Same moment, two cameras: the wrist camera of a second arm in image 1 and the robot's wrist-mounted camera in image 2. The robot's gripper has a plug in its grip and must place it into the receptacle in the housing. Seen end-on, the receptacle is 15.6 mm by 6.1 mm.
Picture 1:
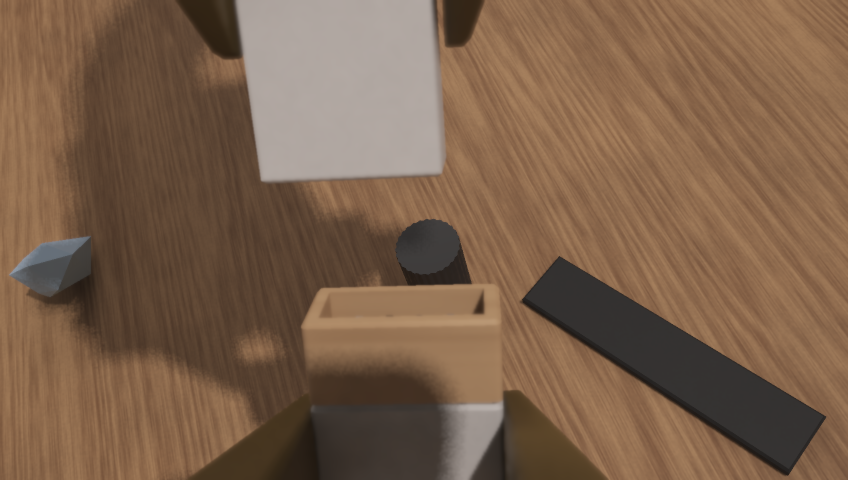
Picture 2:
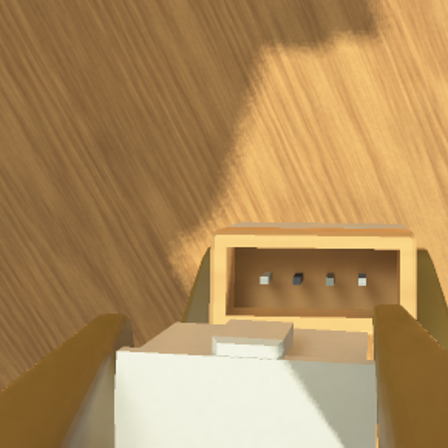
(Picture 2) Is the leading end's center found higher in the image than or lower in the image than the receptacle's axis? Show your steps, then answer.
Leading end at x=270, y=362, receptacle at x=312, y=282
Gap along the axis ≈ 14.5 mm
Pushed straight in, it lands at x=281, y=338
Its miss has a component of 56.0 px toward the bottom of the picture
Scale that way ≈ 11.25 px/mm
Offset = 56.0 / 11.25 = 5.0 mm
Answer: Lower

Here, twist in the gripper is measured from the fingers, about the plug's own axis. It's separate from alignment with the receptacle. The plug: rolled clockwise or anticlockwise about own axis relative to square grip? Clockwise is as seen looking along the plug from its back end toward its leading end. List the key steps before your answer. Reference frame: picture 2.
Across its leading end, its midline runs from x=175, y=357 to x=366, y=367
Square in the fingers, that would run from x=174, y=365 to x=366, y=359
So it's rolled about 5° clockwise
Answer: Clockwise

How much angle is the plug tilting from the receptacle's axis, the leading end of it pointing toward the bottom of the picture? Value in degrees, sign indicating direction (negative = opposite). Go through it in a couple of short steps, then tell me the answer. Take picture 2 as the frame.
Leading end at x=270, y=362
10 mm back along its center line: x=257, y=383
If it were straight, that would be at x=259, y=383
The difference has a component of 0.1 px toward the top of the picture
At about 14.6 px/mm, that's 0.1 / 14.6 = 0.0 mm
Its back end leans asin(0.0 / 10) = 0° that way
Answer: 0
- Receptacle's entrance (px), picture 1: x=403, y=302
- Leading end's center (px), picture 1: x=356, y=172
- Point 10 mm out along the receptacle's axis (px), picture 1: x=396, y=204
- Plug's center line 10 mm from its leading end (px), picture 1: x=344, y=52
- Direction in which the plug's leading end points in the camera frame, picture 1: [0.07, 0.94, 0.34]
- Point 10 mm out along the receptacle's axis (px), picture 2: x=308, y=292
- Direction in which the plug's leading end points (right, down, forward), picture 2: [0.08, 0.08, 0.99]
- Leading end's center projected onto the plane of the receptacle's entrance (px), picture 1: x=369, y=325

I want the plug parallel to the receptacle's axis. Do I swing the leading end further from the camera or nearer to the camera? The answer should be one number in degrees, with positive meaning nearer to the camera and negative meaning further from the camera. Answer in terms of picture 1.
0
